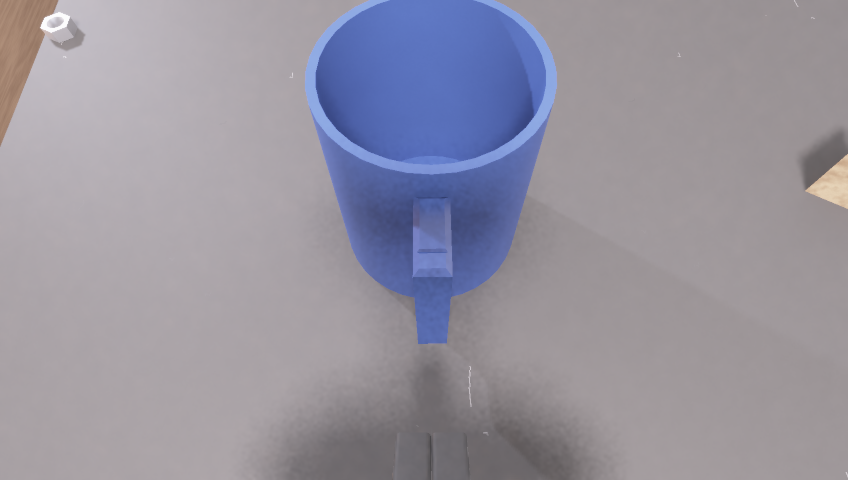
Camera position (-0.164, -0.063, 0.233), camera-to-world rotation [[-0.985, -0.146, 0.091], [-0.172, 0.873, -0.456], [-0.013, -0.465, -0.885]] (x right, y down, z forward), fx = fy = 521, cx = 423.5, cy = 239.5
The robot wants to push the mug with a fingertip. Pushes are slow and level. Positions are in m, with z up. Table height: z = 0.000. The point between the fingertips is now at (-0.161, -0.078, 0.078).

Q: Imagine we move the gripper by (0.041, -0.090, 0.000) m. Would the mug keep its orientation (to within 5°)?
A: No

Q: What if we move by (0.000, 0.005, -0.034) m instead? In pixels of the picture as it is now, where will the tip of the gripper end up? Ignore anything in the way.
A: (428, 476)

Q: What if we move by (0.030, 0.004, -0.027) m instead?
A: (338, 456)

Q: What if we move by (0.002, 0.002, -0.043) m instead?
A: (425, 468)
